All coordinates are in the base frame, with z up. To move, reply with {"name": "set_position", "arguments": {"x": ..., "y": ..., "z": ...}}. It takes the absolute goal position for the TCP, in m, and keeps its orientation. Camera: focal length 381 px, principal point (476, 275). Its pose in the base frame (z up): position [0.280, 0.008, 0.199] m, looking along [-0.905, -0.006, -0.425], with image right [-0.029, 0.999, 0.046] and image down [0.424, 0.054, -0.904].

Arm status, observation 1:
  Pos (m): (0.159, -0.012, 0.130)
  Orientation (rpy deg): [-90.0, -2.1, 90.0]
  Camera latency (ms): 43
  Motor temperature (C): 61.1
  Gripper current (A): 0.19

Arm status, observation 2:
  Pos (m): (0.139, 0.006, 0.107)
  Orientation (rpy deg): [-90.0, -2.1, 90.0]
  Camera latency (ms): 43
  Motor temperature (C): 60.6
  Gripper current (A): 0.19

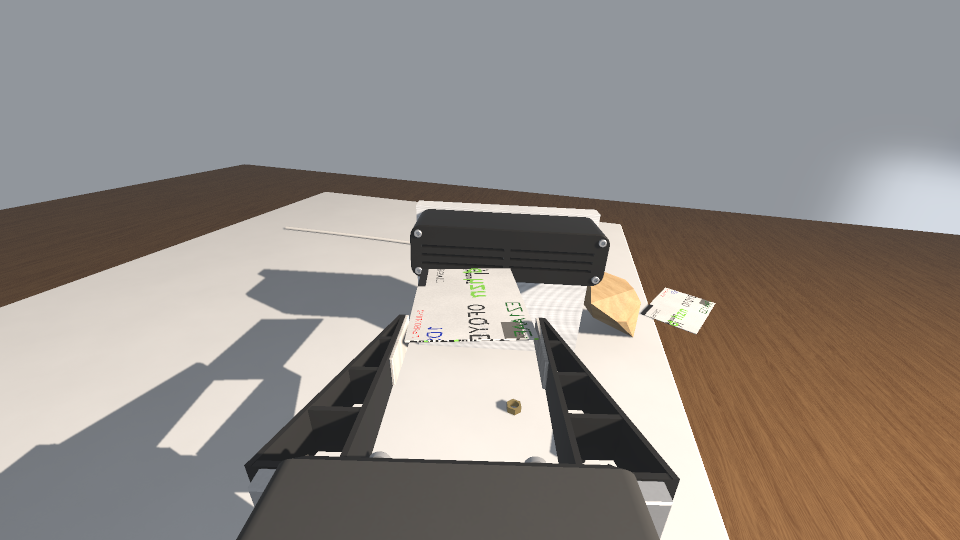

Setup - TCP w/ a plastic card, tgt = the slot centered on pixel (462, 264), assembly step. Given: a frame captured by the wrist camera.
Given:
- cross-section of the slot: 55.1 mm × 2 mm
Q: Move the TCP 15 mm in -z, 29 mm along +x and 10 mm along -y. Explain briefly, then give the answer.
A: Now at (0.139, 0.006, 0.107)
Move by (0.029, -0.010, -0.015)
x: 0.139 + 0.029 = 0.168
y: 0.006 - 0.010 = -0.004
z: 0.107 - 0.015 = 0.092
=> {"name": "set_position", "arguments": {"x": 0.168, "y": -0.004, "z": 0.092}}
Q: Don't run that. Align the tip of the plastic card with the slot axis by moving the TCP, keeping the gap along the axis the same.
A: {"name": "set_position", "arguments": {"x": 0.139, "y": 0.002, "z": 0.100}}
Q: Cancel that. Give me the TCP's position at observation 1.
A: (0.159, -0.012, 0.130)
